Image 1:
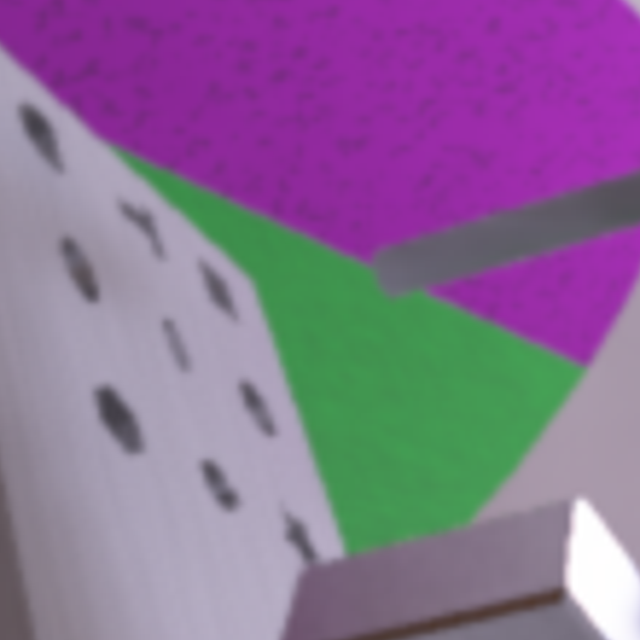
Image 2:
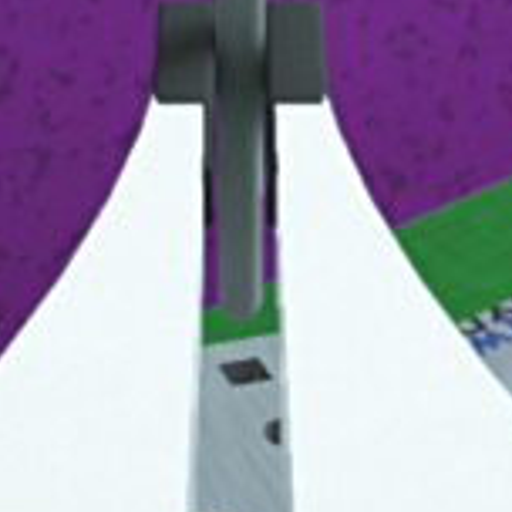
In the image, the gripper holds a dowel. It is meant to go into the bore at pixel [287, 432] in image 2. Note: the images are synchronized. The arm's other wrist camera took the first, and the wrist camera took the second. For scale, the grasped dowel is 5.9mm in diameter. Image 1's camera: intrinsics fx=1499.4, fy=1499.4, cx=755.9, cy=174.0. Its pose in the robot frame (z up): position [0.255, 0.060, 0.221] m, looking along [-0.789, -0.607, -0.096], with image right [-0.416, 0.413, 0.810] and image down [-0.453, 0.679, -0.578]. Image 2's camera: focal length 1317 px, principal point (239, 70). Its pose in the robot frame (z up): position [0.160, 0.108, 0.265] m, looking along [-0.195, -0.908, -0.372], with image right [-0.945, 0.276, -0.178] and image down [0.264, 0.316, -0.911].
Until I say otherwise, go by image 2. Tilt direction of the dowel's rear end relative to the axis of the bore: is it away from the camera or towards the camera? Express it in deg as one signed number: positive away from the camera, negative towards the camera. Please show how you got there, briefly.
If it were straight, the dowel would be seen about 62° from end-on
It's seen about 40° from end-on
Its rear end leans 62 - 40 = 22° towards the camera, so its leading end points away from the camera
So: -22
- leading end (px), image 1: (387, 273)
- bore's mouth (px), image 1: (257, 408)
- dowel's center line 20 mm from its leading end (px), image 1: (543, 226)
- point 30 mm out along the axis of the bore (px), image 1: (484, 282)
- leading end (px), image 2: (239, 303)
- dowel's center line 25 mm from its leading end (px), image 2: (239, 180)
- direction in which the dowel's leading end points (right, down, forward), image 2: [0.00, 0.77, 0.64]
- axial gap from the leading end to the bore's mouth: 21.2 mm
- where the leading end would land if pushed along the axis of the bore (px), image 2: (237, 430)
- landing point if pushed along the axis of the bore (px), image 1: (221, 364)

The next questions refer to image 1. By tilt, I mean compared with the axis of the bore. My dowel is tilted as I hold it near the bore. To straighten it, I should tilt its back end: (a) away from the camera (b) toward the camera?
a

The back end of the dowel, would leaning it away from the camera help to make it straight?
Yes
